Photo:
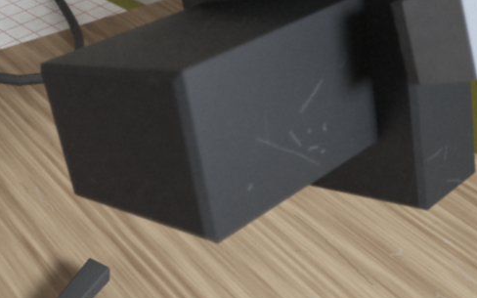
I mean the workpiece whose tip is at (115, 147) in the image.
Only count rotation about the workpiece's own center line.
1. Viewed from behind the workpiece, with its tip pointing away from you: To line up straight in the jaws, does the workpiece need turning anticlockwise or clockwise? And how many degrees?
clockwise, 8°

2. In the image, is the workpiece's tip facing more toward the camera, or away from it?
toward
